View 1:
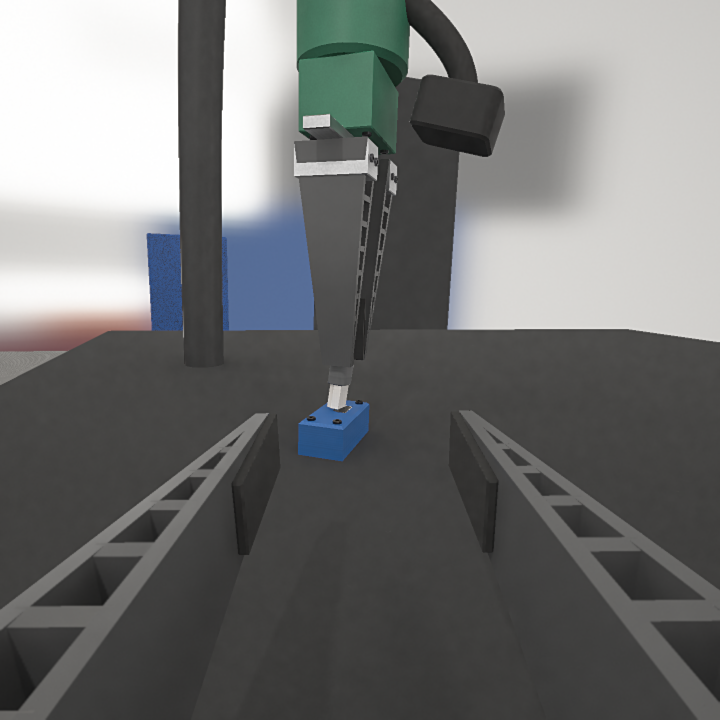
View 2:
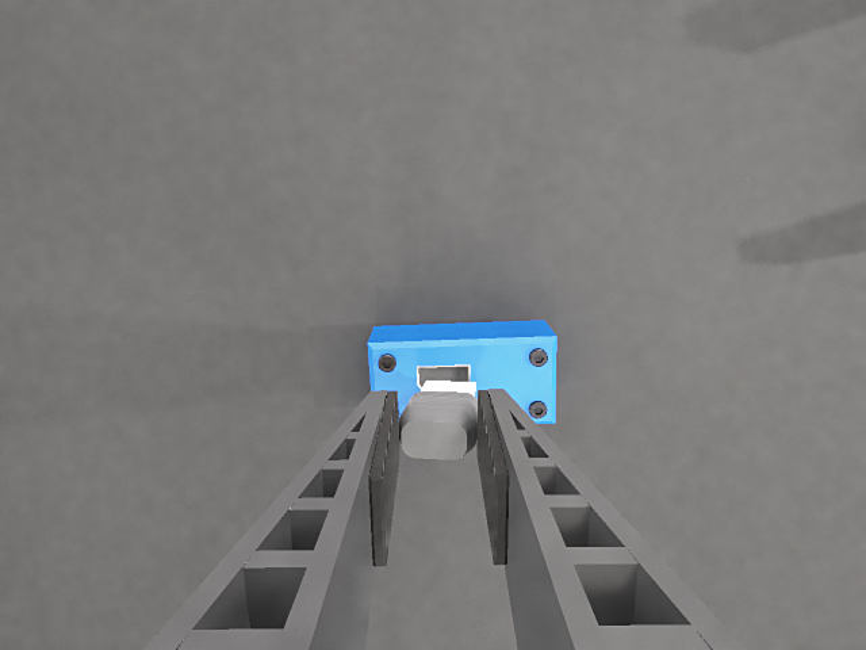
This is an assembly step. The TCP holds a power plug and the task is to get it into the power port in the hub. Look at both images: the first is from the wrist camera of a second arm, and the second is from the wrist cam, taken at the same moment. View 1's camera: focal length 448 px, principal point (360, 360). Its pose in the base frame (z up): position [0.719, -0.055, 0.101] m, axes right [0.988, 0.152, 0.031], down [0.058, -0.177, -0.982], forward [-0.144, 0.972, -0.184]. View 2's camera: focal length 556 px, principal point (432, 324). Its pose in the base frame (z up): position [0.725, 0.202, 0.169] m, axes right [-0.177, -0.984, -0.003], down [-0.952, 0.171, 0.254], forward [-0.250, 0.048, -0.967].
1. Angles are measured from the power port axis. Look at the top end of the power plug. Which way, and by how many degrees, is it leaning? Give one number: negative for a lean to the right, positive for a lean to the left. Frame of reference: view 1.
-7°
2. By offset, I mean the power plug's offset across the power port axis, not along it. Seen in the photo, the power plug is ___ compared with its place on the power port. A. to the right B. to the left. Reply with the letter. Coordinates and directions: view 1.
B
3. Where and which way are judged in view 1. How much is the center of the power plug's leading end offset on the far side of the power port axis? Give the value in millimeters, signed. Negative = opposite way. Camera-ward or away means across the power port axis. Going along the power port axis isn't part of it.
-0.5
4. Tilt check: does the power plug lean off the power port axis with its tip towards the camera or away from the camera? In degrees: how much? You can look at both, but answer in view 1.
towards, 6 degrees
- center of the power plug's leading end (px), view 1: (335, 406)
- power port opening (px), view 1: (342, 408)
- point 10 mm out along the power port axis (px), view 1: (342, 393)
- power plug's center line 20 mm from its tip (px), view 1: (340, 375)
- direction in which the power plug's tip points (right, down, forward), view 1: [-0.15, 0.99, 0.08]
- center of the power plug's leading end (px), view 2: (450, 394)
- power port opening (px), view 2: (443, 380)
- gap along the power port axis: 1.4 mm
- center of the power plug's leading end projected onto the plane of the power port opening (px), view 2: (450, 392)
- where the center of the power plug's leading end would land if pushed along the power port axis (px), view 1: (335, 409)
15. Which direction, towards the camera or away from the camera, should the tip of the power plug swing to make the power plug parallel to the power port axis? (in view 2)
towards
